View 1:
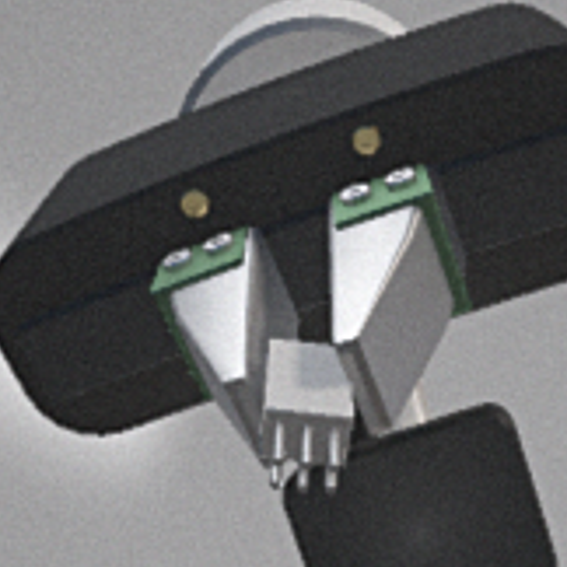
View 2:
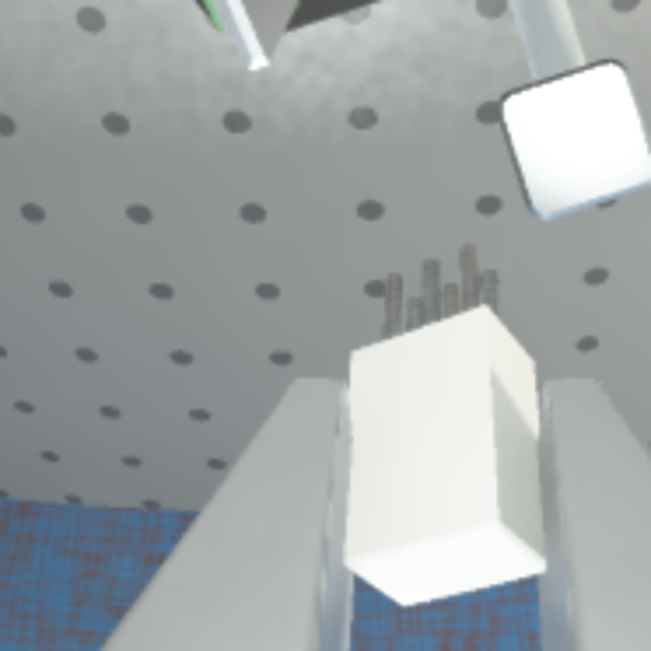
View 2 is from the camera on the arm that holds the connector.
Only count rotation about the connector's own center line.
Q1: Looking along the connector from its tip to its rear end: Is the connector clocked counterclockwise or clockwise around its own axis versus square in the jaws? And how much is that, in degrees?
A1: clockwise, 29°
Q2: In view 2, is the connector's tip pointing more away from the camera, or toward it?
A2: away
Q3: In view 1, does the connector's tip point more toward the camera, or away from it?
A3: toward
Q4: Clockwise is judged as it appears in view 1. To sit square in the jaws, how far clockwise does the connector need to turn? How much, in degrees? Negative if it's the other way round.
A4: -29
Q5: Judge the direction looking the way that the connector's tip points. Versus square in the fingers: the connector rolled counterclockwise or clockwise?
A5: counterclockwise
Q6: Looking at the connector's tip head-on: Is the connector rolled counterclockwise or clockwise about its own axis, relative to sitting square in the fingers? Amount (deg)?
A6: clockwise, 29°
